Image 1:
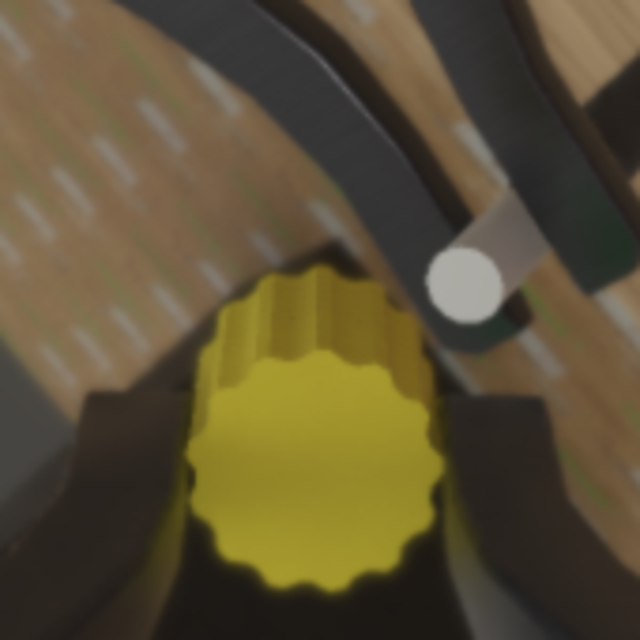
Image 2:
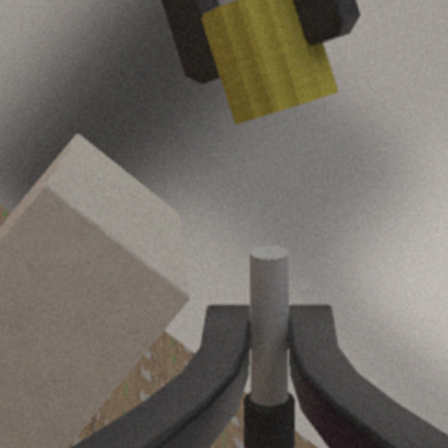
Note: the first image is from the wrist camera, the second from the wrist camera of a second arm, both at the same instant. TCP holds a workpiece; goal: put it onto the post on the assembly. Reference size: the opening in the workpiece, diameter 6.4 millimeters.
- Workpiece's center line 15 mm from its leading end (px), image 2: [256, 10]
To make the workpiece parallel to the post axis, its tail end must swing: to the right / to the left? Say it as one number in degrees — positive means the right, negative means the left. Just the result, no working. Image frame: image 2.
18
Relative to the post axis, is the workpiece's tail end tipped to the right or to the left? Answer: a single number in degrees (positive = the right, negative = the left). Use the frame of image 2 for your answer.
-18
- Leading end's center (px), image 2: [287, 108]
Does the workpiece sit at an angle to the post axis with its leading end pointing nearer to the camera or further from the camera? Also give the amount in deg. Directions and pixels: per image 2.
Nearer, 11 degrees
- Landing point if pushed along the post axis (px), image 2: [286, 257]
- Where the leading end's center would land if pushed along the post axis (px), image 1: [422, 275]
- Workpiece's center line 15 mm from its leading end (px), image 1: [314, 461]
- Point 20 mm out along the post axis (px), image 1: [377, 373]
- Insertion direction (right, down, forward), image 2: [0.00, 0.98, 0.22]
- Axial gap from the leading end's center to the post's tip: 0.0232 m
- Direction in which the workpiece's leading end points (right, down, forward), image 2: [0.30, 0.95, 0.02]
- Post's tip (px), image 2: [269, 252]
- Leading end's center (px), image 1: [315, 377]
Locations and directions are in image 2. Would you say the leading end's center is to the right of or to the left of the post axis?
Right
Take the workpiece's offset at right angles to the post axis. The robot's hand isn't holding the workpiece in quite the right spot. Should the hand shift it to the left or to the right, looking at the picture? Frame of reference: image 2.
It should shift it to the left.
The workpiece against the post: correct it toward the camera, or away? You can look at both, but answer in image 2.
away
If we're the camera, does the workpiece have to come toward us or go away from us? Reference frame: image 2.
away from us
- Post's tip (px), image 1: [464, 285]
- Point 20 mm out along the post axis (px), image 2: [269, 126]
